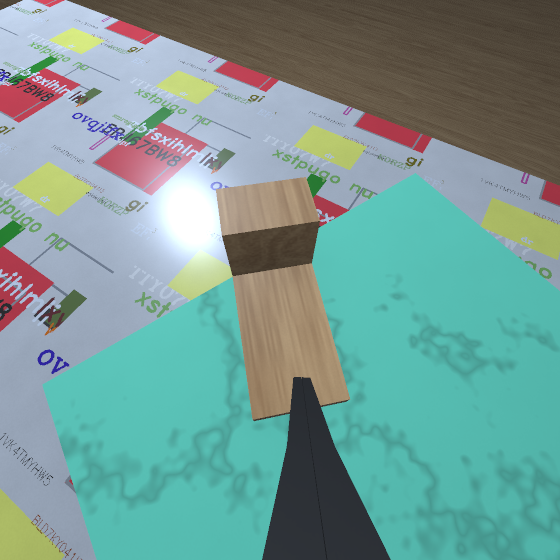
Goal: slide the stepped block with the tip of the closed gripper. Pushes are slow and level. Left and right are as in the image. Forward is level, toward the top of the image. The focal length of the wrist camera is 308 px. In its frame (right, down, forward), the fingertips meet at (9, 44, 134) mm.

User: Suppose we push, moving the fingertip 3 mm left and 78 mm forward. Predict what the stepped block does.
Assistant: It slides, and turns counterclockwise by about 5° (seen from above).

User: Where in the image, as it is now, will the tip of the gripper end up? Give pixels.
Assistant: (291, 234)

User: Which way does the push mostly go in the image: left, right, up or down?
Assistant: up

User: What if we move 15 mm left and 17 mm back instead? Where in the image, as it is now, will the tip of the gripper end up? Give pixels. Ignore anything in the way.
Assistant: (266, 424)

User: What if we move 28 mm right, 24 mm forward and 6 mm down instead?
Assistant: (355, 333)

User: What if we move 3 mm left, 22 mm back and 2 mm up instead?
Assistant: (294, 438)
